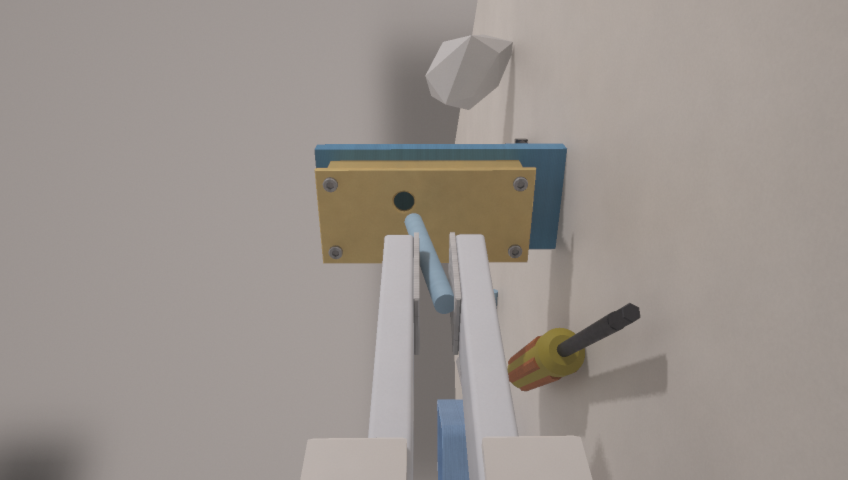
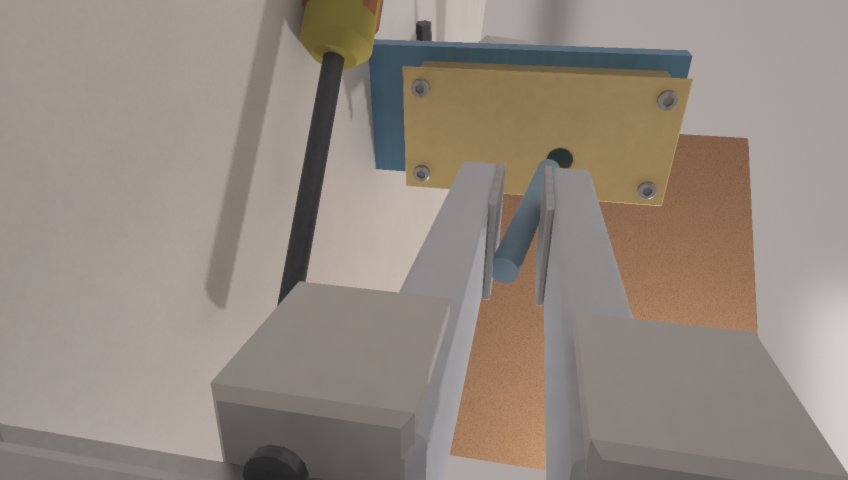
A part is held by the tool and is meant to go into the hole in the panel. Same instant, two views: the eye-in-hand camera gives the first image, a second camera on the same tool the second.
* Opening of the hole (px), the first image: [404, 202]
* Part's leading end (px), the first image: [413, 221]
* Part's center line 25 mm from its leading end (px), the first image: [426, 254]
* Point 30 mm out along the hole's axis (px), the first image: [402, 237]
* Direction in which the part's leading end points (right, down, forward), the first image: [-0.18, -0.44, 0.88]
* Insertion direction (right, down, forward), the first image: [-0.02, -0.44, 0.90]
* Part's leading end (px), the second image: [548, 169]
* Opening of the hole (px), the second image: [559, 161]
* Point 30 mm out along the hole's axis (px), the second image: [561, 208]
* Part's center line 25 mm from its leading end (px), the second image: [531, 208]
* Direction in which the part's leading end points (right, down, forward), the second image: [0.35, -0.49, 0.80]
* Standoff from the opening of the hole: 12 mm
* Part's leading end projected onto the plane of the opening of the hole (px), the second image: [548, 152]
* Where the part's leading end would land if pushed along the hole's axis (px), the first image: [413, 208]

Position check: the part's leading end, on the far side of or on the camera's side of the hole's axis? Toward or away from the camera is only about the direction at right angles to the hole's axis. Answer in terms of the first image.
Far side

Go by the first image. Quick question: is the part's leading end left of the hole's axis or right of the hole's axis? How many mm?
4 mm right

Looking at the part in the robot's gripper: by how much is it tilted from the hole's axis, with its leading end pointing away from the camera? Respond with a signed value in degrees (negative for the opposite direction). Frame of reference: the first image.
0

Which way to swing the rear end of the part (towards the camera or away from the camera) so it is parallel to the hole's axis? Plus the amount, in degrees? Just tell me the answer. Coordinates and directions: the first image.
0°

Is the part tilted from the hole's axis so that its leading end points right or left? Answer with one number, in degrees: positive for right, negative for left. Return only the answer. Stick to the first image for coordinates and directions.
-10

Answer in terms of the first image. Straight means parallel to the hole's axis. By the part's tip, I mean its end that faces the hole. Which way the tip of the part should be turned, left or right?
It should be turned to the right.
